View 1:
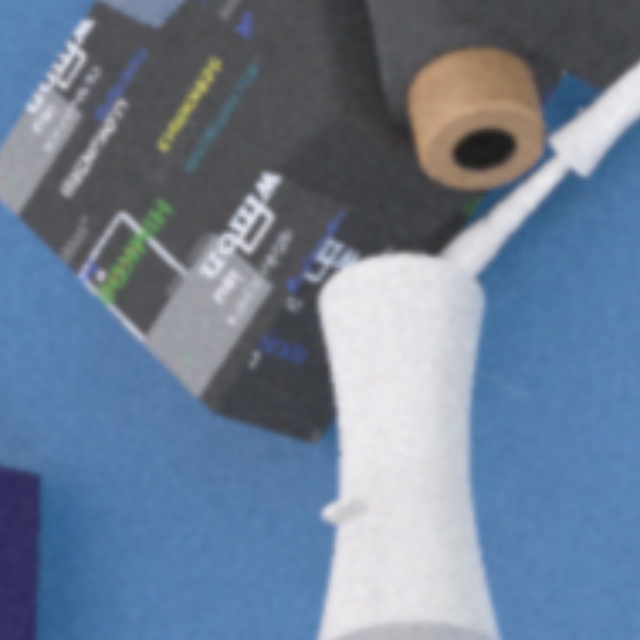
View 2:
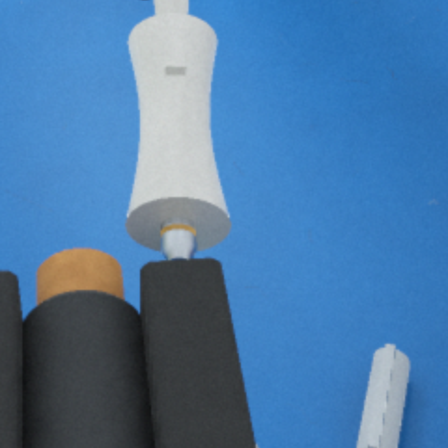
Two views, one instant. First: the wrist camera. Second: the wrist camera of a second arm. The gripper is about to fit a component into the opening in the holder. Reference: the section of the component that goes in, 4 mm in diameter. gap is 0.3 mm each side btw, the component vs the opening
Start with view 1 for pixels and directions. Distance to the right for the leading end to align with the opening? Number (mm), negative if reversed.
+7
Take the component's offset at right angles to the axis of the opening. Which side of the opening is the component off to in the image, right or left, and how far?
Left, 7 mm
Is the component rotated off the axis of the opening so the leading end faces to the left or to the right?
right
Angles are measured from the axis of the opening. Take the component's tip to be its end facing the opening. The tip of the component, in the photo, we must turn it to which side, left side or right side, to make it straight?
left
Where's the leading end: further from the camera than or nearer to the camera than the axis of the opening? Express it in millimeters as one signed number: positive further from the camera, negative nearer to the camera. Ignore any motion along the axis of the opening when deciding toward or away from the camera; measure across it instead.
+8
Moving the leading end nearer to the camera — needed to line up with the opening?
yes
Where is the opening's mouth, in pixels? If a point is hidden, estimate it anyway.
[484, 150]
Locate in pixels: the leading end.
[400, 254]
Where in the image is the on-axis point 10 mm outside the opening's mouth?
[510, 260]
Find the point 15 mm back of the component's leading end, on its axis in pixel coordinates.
[404, 428]
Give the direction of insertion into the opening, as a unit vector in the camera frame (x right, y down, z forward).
[-0.19, -0.77, 0.61]
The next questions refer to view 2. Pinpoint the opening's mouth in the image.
[79, 271]
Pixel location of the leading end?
[179, 263]
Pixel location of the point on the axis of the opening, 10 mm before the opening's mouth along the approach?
[74, 194]
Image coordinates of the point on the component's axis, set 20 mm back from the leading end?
[174, 115]
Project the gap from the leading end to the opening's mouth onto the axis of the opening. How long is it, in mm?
1 mm
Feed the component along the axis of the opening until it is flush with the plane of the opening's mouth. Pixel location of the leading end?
[180, 273]
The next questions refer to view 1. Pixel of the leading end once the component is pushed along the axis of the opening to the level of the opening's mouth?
[398, 240]
